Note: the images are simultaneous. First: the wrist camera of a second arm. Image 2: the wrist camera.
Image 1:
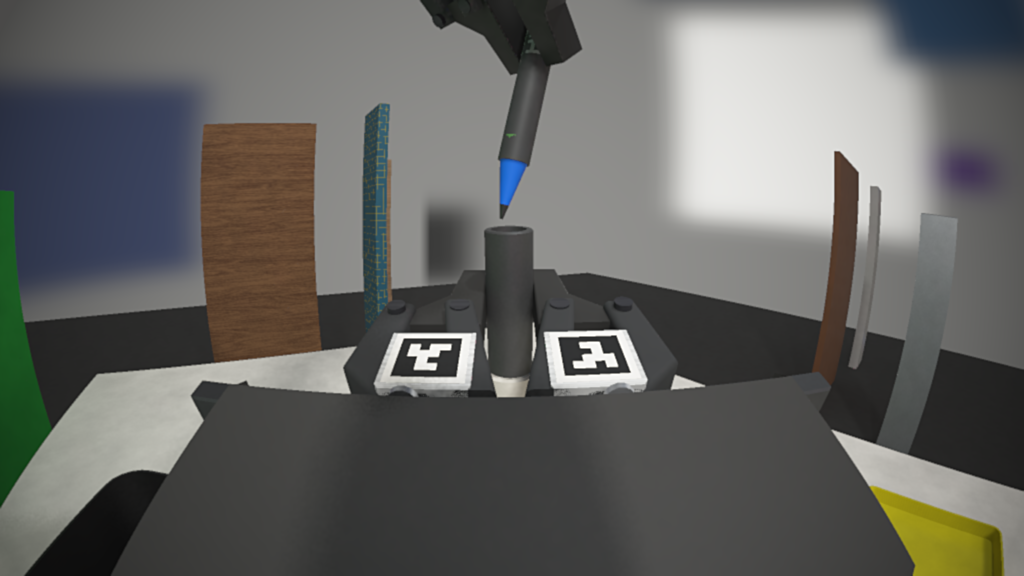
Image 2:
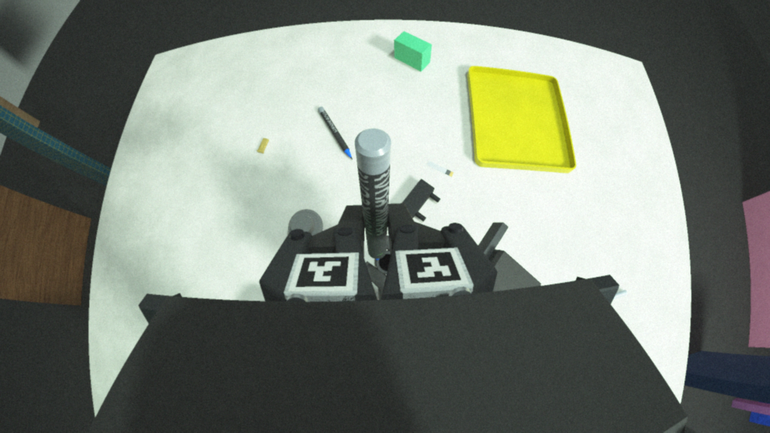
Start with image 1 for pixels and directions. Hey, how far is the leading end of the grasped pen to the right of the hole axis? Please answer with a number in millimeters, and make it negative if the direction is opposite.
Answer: -2
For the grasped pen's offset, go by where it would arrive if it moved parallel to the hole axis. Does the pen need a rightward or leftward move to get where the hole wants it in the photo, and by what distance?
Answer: Rightward, 2 mm
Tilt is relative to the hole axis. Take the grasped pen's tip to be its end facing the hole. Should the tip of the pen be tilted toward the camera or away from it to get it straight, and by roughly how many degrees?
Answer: Away from the camera, 10°
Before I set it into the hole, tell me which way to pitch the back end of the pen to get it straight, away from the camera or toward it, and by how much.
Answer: Toward the camera by 10°
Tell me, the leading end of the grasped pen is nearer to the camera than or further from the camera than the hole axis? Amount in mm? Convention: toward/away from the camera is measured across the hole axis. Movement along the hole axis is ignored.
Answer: further, 5 mm
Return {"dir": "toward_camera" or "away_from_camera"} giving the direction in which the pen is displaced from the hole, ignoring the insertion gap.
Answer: {"dir": "away_from_camera"}
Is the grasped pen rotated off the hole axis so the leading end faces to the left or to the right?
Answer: left
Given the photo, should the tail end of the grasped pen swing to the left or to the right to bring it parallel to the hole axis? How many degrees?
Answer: left, 13°
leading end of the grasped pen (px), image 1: (501, 219)
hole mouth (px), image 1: (508, 228)
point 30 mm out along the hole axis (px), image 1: (507, 112)
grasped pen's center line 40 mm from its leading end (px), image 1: (531, 82)
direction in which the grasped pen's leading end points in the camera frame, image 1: [-0.21, 0.97, 0.11]
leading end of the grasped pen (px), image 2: (377, 259)
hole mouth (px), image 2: (387, 262)
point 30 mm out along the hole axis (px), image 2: (389, 263)
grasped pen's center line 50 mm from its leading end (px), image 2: (375, 222)
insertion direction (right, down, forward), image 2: [-0.01, 0.14, 0.99]
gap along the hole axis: 2 mm
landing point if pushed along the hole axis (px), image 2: (377, 259)
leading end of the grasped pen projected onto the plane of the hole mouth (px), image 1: (501, 226)
